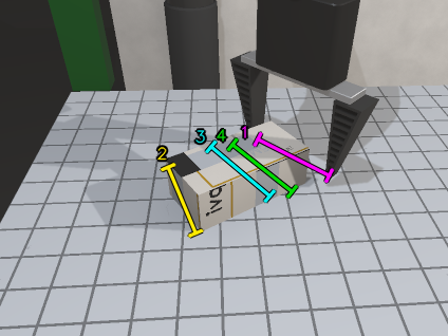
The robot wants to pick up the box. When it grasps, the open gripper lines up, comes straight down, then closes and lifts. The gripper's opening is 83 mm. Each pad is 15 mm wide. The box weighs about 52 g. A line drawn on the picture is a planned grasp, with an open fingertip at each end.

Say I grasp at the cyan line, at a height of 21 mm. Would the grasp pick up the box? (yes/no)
yes
